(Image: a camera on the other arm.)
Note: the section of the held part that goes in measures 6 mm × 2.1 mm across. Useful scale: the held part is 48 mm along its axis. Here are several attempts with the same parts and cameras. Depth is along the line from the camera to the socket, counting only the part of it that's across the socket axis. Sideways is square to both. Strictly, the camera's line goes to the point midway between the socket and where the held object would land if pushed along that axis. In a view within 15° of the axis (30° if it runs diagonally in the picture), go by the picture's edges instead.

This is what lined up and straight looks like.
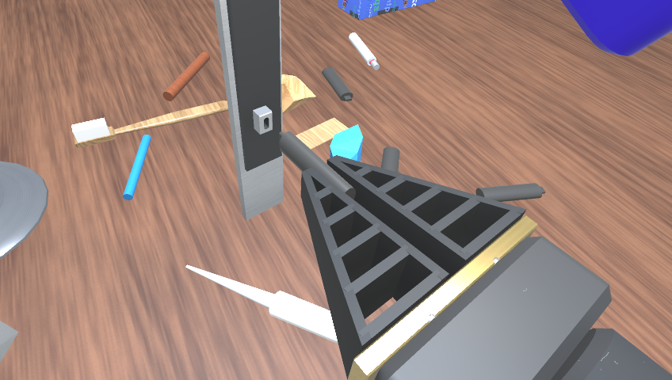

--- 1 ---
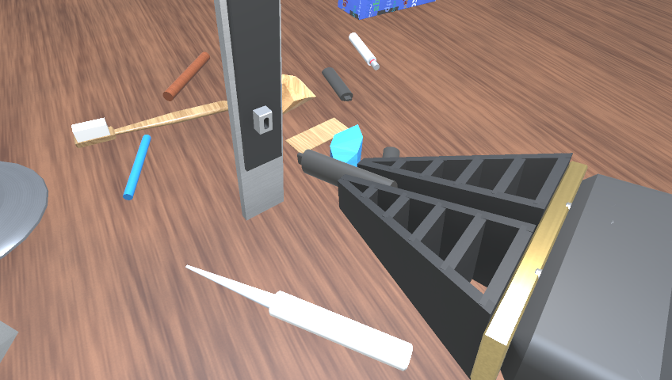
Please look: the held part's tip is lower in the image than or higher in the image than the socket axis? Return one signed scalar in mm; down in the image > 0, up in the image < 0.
+1
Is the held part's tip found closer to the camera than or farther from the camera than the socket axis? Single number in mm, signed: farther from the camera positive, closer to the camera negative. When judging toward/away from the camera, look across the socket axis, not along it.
+1
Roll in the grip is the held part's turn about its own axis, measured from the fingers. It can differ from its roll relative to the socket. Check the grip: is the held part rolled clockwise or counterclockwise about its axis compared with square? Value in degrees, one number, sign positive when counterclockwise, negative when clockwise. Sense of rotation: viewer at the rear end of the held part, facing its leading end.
0
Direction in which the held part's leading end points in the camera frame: [-0.79, -0.33, 0.51]
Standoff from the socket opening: 27 mm

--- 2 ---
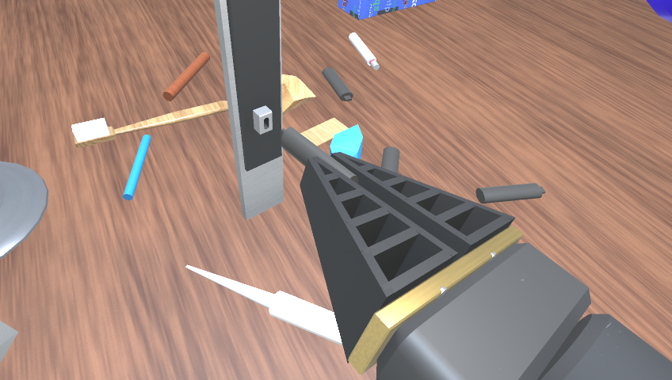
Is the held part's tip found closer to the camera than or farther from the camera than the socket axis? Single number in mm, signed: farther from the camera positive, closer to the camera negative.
+3
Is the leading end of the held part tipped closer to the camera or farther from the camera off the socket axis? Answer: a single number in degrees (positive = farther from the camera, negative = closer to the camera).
+2
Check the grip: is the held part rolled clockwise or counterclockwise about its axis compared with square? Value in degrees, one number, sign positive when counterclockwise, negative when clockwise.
+9
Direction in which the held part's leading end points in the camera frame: [-0.65, -0.53, 0.54]
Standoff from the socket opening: 9 mm

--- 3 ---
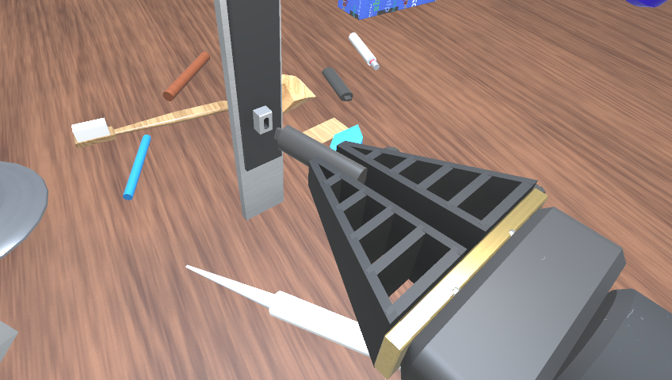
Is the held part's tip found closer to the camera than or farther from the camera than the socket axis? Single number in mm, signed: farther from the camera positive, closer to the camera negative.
-3
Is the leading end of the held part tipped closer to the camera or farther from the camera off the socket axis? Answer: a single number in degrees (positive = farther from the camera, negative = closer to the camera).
-5
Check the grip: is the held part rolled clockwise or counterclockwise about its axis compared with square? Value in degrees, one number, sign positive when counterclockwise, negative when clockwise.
-26
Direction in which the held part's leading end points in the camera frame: [-0.78, -0.47, 0.42]
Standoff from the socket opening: 12 mm

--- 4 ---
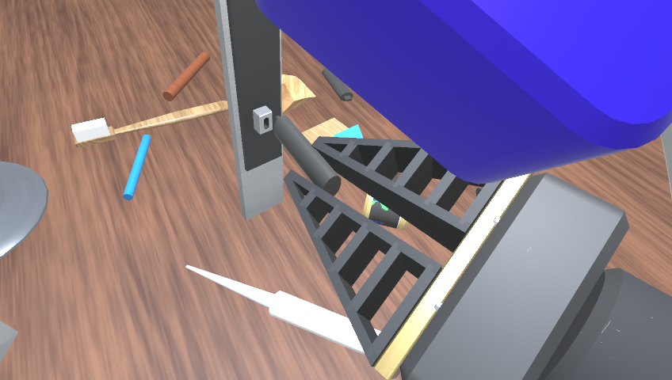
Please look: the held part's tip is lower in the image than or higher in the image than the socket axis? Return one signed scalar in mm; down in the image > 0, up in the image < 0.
-4
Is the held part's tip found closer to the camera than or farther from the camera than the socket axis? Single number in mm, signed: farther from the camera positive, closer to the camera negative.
-4
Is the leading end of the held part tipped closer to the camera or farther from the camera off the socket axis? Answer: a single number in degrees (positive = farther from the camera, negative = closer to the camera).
+4
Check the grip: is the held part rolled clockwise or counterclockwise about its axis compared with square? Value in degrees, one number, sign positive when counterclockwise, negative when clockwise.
-33
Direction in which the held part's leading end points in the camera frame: [-0.53, -0.64, 0.56]
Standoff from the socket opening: 8 mm

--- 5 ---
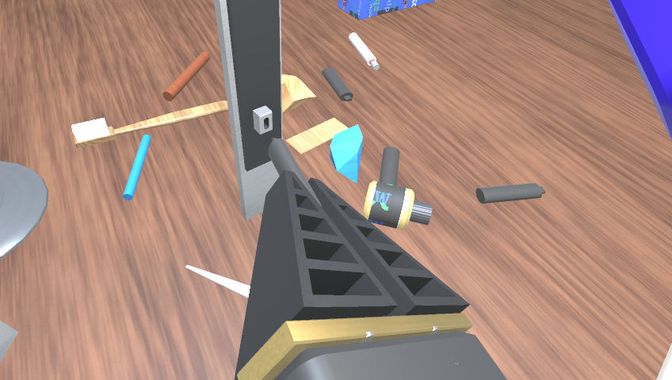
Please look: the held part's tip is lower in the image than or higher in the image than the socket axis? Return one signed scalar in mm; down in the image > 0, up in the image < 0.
+4
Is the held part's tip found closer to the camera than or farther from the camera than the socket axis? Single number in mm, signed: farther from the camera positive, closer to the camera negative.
-1
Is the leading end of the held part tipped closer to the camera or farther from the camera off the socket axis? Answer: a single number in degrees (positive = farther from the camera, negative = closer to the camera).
+9
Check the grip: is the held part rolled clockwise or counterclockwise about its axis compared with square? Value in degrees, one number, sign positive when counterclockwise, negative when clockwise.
+27
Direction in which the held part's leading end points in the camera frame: [-0.42, -0.67, 0.62]
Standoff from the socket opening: 12 mm

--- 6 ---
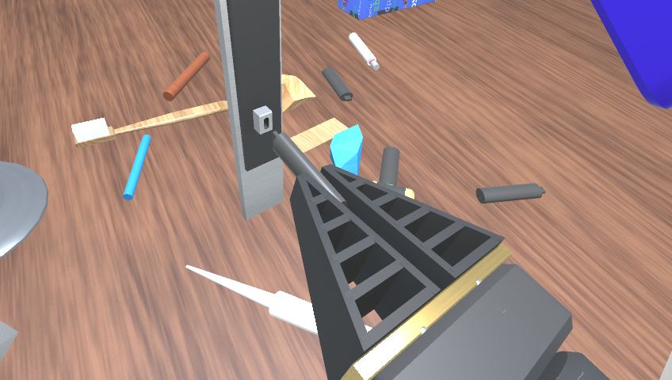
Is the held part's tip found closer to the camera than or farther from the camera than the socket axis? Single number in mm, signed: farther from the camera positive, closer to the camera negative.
-4
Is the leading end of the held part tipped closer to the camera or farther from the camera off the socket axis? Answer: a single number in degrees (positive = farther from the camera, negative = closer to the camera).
-8
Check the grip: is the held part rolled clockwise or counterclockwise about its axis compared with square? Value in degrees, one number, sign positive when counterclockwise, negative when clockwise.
+13
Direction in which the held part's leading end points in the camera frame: [-0.61, -0.69, 0.38]
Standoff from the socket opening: 12 mm

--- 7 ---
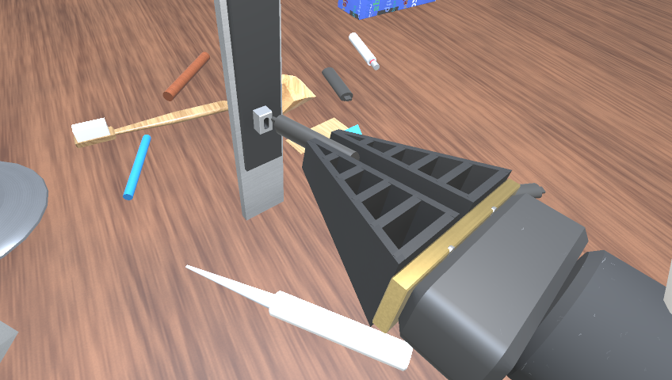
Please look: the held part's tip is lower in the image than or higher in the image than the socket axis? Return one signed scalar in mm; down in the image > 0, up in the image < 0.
-3
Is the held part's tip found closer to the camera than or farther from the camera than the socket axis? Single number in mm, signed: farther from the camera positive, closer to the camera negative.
+2
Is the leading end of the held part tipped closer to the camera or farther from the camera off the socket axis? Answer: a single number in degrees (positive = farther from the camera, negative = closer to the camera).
-4
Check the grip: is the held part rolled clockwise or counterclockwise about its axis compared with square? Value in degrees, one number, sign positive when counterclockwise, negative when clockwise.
+32
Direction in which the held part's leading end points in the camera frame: [-0.78, -0.45, 0.44]
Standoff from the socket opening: 1 mm
